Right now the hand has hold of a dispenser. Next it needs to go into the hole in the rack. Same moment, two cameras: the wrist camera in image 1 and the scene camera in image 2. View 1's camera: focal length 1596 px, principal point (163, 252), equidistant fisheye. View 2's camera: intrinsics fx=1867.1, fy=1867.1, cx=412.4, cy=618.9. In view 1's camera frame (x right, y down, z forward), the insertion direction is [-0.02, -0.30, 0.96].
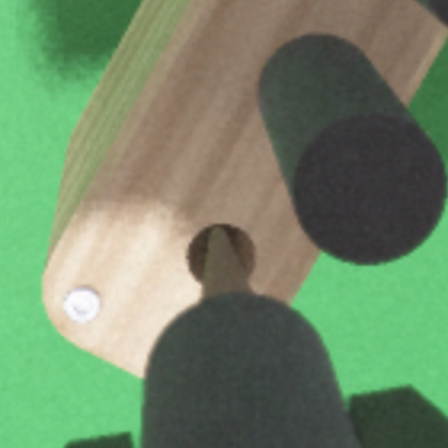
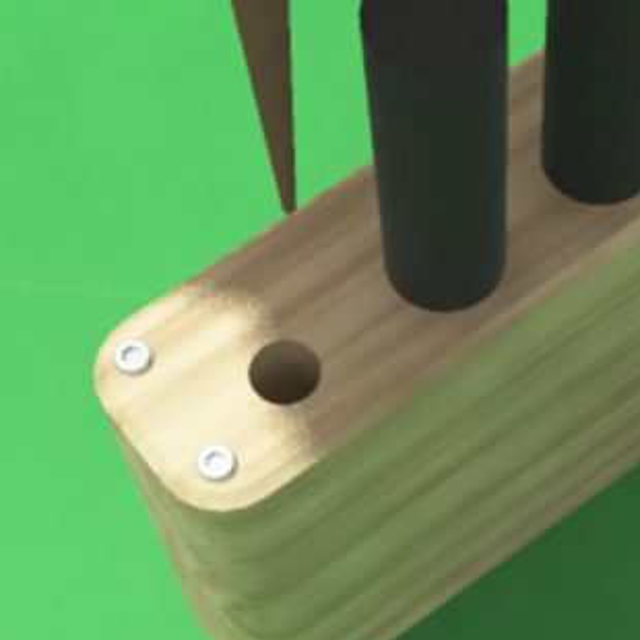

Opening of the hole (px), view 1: (221, 257)
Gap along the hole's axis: 19.2 mm
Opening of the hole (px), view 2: (284, 372)
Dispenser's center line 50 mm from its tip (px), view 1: (238, 386)
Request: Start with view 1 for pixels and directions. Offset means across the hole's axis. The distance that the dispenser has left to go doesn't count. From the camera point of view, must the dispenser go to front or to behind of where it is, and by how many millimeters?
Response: To behind, 8.5 mm
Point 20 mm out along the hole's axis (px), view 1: (231, 316)
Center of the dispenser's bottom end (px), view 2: (289, 208)
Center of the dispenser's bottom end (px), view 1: (218, 234)
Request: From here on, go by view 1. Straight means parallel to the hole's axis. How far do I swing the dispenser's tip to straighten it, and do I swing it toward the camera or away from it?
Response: 4°, toward the camera
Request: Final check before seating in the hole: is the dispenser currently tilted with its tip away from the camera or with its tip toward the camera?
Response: It is tilted with its tip 4° away from the camera.
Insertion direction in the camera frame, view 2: [0.04, 0.35, 0.94]
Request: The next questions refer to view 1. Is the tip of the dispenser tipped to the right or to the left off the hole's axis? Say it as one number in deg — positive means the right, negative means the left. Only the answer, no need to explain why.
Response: 0
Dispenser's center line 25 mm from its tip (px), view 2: (264, 31)
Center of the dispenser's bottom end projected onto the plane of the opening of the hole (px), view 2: (307, 305)
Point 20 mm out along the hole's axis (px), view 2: (263, 276)
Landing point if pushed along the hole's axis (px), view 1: (209, 185)
